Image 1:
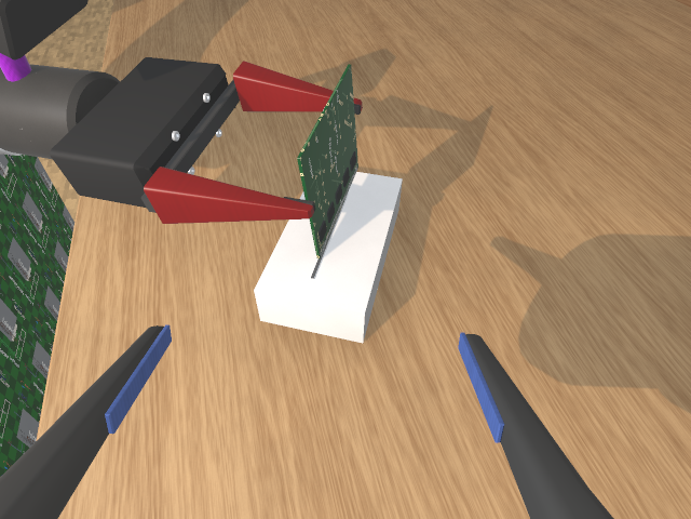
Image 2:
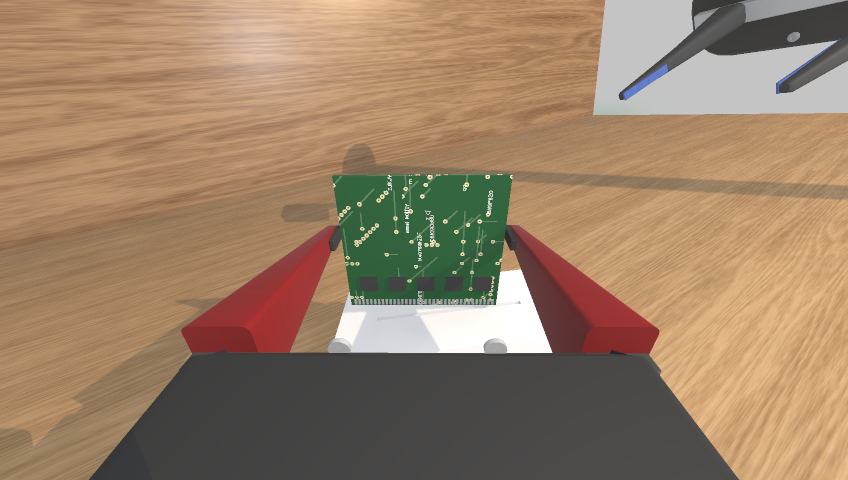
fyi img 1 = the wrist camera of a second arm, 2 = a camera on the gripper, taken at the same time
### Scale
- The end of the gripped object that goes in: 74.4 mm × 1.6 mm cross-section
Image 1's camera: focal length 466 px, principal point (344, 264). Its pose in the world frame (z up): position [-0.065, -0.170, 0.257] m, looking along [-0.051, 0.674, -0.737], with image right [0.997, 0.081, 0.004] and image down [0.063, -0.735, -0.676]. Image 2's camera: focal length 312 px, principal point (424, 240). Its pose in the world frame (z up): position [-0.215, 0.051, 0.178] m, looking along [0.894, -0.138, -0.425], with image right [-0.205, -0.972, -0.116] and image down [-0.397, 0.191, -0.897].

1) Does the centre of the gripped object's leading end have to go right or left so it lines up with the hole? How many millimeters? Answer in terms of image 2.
Right, 12 mm
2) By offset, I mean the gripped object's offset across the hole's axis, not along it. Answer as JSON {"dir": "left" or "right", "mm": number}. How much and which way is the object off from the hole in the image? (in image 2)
{"dir": "left", "mm": 12}
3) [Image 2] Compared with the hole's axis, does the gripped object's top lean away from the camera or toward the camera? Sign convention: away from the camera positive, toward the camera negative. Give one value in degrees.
-3
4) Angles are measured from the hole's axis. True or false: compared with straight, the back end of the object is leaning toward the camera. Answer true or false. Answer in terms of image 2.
true
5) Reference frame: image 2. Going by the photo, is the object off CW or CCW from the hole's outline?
It's off 3° CW.
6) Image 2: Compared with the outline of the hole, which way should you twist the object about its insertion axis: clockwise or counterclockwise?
Twist it counterclockwise.
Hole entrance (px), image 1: (332, 230)
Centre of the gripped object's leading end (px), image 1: (339, 209)
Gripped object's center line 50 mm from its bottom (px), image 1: (330, 138)
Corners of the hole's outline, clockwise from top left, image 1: (345, 190), (349, 191), (315, 277), (310, 277)
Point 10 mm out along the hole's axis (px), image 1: (331, 217)
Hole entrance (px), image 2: (448, 310)
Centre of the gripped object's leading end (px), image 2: (423, 304)
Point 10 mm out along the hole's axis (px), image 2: (446, 294)
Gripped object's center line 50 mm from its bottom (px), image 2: (422, 215)
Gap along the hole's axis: 5 mm
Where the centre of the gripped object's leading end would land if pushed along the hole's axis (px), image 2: (424, 312)
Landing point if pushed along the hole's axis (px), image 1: (339, 216)
